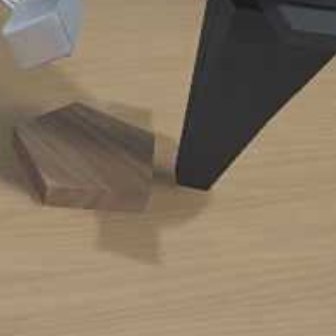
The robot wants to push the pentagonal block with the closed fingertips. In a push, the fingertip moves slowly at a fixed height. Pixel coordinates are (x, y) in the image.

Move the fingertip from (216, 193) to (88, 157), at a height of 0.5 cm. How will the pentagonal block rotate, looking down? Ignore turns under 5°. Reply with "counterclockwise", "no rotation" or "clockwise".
no rotation
